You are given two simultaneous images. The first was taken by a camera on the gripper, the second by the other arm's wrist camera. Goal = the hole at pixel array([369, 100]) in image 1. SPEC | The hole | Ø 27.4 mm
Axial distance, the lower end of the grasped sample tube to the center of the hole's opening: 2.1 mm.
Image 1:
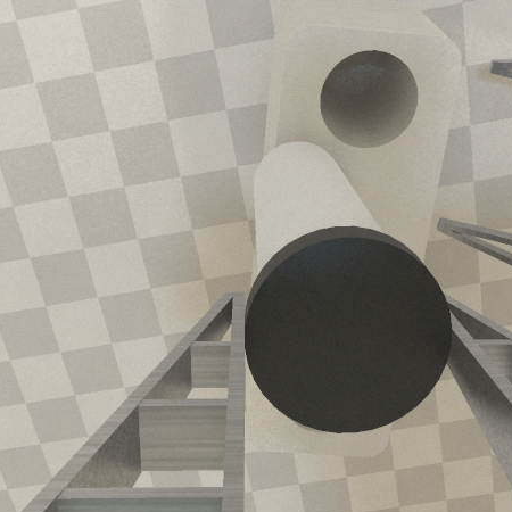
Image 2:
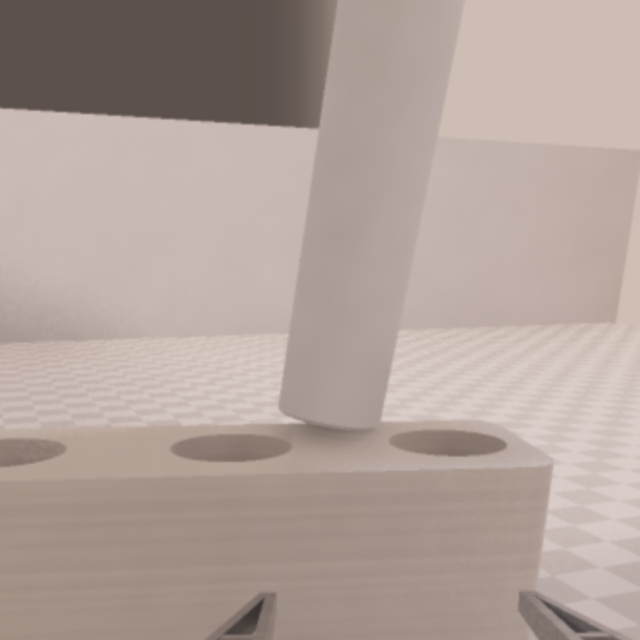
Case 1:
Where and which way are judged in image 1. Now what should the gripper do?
Tilt the grasped sample tube's tail end 3 degrees left and 10 degrees away from the camera, pivoting on its tip. Move the grasped sample tube 26.2 mm right and 16.3 mm towards the camera. Then push it straight in.
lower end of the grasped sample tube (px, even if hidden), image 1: (297, 185)
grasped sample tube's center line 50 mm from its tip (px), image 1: (309, 221)
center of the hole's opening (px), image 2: (447, 442)
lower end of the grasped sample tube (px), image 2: (328, 419)
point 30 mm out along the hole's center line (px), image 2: (457, 302)
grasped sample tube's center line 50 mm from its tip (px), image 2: (367, 192)
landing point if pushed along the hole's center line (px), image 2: (328, 428)
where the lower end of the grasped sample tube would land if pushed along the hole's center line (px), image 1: (297, 183)
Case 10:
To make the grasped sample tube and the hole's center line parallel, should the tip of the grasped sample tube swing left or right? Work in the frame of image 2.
right
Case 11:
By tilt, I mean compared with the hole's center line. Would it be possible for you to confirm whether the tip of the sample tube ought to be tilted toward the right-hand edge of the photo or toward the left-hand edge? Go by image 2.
It ought to be tilted toward the right-hand edge.
